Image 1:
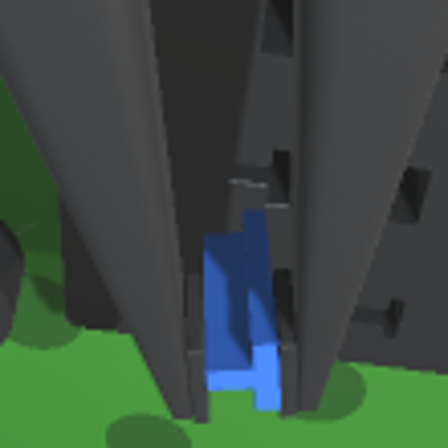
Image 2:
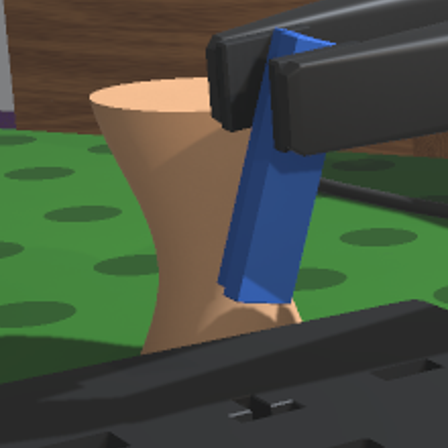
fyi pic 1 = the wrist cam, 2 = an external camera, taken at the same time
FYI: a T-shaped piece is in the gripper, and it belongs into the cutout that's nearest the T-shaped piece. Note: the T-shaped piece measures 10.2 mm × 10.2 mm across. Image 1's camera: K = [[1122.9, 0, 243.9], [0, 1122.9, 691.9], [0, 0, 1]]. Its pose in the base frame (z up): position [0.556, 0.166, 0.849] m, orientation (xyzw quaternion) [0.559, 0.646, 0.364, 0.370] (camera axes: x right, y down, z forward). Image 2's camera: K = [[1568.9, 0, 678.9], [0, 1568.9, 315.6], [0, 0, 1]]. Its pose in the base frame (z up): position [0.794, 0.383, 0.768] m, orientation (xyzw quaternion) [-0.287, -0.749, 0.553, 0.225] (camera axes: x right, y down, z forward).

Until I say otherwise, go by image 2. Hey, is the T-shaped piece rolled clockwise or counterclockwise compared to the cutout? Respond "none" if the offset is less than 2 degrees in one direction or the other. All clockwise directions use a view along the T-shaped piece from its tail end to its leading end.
counterclockwise

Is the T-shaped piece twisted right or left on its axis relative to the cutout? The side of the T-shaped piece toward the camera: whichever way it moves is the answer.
right

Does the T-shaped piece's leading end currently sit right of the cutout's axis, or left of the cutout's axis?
left

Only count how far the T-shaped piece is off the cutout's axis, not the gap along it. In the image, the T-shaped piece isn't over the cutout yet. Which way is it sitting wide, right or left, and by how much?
Left, 1.0 mm

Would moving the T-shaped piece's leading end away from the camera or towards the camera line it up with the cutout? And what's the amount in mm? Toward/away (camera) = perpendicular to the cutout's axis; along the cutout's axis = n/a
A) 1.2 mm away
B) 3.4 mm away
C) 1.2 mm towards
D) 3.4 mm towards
D

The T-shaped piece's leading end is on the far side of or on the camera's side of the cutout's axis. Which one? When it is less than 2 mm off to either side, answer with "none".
far side

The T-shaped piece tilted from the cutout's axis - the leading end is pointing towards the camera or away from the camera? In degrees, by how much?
towards, 3 degrees

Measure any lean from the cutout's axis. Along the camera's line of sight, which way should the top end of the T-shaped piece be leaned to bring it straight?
Toward the camera

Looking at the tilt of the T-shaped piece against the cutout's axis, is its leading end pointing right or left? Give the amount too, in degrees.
left, 15 degrees

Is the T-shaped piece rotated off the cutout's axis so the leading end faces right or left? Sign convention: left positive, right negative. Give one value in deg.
15

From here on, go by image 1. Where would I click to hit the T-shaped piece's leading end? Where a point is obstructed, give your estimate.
(235, 241)

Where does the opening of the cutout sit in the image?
(262, 176)

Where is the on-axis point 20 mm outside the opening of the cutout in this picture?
(254, 259)

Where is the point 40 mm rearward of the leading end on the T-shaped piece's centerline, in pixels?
(242, 377)

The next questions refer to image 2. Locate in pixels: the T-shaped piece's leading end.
(244, 294)

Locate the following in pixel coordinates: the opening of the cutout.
(257, 405)

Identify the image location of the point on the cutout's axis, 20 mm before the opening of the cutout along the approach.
(249, 281)

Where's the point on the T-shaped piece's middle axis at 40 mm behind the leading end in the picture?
(301, 40)

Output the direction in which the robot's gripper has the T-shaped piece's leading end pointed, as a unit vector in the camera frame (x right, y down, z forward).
[-0.26, 0.95, 0.16]

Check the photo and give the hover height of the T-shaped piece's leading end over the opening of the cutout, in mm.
17.2 mm

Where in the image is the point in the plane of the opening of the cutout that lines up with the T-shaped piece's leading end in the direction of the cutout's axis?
(250, 398)

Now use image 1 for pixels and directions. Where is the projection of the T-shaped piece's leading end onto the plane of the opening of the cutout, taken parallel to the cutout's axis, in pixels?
(242, 170)

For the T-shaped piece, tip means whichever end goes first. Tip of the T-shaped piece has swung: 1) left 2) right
1

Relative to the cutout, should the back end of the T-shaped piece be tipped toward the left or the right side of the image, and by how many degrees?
Toward the left side, 5 degrees
